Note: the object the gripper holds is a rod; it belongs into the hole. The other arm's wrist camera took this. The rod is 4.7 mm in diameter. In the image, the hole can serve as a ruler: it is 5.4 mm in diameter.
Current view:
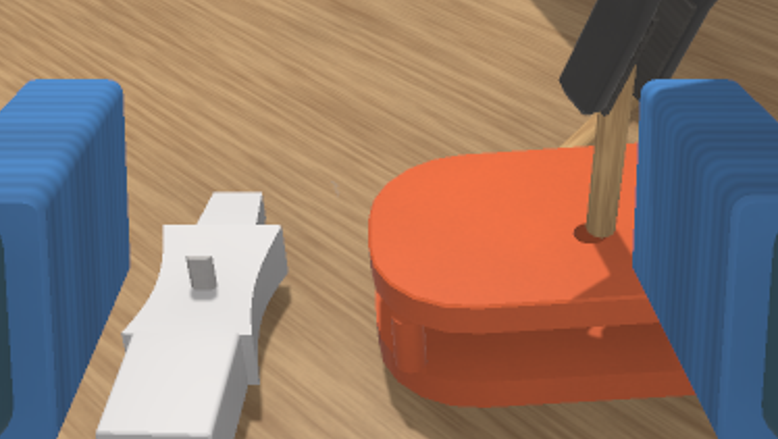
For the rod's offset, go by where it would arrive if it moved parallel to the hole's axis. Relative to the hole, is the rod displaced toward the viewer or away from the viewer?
Away from the viewer
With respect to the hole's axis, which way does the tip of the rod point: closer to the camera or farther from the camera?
farther
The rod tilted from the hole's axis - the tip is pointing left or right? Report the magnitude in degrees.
left, 4.2°
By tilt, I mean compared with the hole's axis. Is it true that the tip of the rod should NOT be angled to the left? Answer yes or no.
yes
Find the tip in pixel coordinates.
x=600, y=226
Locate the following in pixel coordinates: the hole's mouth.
x=590, y=233
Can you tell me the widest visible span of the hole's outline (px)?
34 px
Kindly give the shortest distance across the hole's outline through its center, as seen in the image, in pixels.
21 px
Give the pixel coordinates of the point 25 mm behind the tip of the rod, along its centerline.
x=614, y=113
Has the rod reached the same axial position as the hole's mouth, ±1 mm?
yes
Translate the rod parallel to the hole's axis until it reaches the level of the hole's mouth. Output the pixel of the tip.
x=600, y=229
